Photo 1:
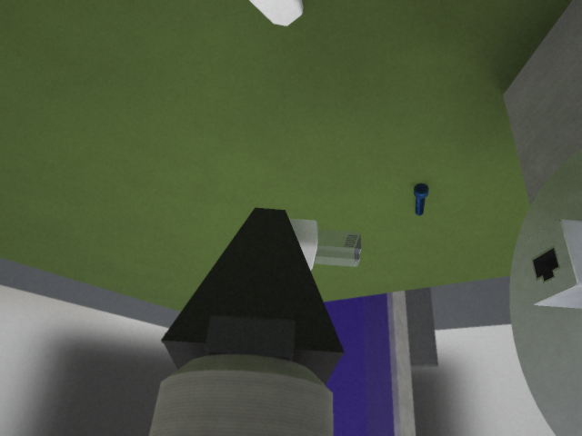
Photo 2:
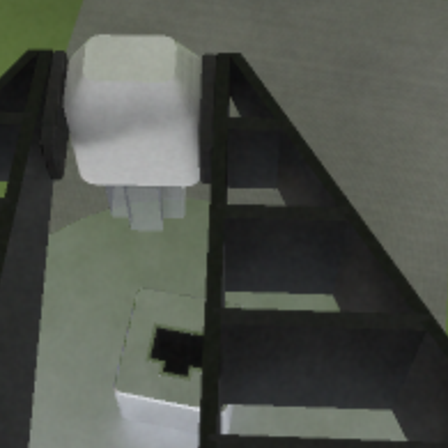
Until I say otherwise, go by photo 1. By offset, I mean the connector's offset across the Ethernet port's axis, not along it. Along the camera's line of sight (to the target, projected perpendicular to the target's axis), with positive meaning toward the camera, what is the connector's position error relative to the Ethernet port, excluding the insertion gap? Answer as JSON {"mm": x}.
{"mm": -3.1}
